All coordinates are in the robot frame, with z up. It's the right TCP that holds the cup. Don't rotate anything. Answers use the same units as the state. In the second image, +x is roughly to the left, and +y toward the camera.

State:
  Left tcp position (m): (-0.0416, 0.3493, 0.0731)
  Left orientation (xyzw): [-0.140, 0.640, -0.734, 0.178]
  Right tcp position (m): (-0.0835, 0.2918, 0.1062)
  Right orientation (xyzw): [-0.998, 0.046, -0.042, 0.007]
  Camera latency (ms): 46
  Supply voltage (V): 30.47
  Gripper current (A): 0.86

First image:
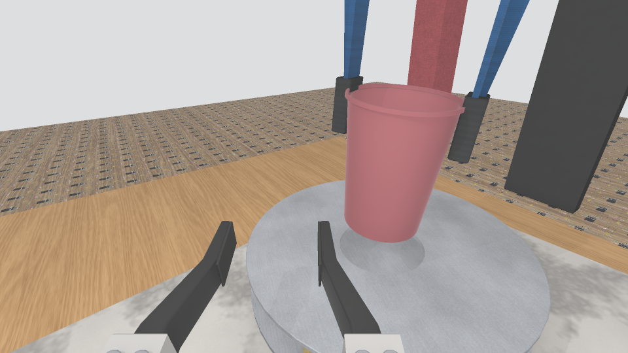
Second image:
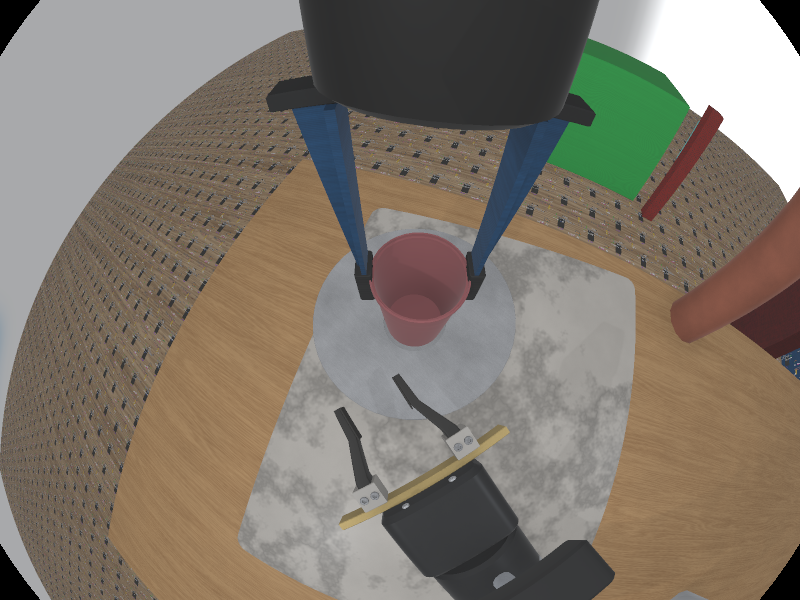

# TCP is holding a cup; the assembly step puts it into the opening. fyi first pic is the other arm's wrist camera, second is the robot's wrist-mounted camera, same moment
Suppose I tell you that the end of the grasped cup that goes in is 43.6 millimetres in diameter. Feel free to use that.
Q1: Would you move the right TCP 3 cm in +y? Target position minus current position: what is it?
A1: (0.0000, 0.0300, 0.0000)

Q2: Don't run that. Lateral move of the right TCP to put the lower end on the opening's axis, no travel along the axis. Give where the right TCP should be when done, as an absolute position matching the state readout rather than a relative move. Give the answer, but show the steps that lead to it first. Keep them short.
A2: Now at (-0.0835, 0.2918, 0.1062)
Move by (-0.0003, -0.0084, 0.0000)
x: -0.0835 - 0.0003 = -0.0838
y: 0.2918 - 0.0084 = 0.2834
z: 0.1062 + 0.0000 = 0.1062
So: (-0.0838, 0.2834, 0.1062)
